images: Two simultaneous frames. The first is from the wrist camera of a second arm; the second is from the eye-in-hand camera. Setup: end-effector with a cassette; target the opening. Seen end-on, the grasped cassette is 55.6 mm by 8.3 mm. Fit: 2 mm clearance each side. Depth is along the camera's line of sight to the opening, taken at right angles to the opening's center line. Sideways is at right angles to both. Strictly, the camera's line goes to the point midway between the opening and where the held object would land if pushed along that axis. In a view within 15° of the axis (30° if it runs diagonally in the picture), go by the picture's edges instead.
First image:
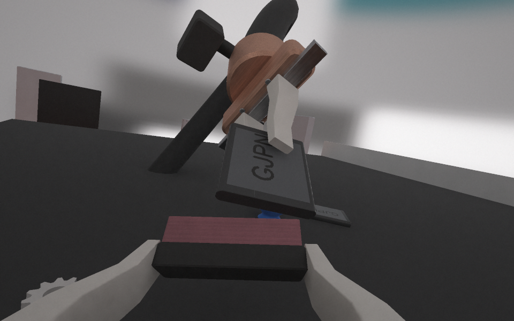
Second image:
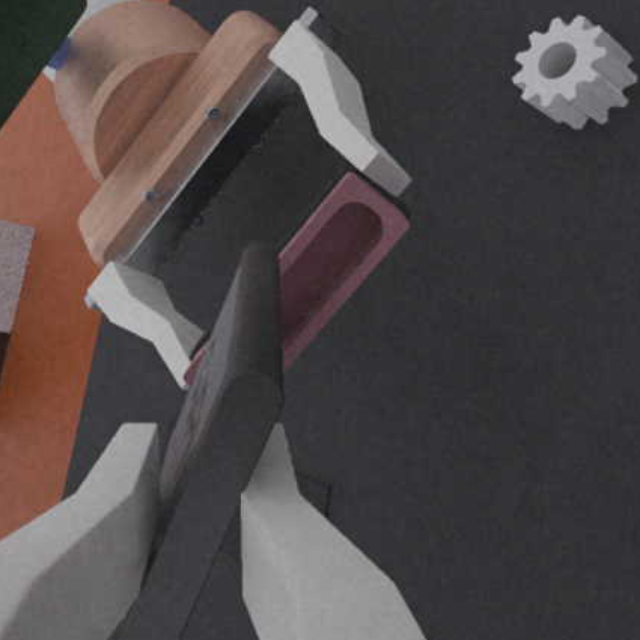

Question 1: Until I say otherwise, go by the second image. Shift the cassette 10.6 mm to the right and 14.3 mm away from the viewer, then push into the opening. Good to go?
No. That move goes the wrong way. Swing the cassette's rear end 8 degrees to the left and 3 degrees toward the viewer, pivoting on its leading end. Twist it 17 degrees clockwise, as seen from its rear end. Shift the cassette 10.6 mm to the right and 14.3 mm toward the viewer. Then guide it straight in.

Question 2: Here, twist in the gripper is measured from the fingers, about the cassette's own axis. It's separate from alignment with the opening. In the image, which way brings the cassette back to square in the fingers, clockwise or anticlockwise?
anticlockwise
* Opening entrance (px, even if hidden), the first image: (235, 225)
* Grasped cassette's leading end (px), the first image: (267, 205)
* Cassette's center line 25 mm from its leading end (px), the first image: (267, 172)
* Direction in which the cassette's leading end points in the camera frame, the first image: [-0.03, 0.67, -0.74]
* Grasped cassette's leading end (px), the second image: (223, 351)
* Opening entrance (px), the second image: (291, 304)
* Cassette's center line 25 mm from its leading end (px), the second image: (214, 407)
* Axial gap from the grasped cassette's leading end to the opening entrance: 8.8 mm
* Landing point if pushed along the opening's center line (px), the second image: (229, 338)
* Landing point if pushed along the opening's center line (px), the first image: (267, 221)
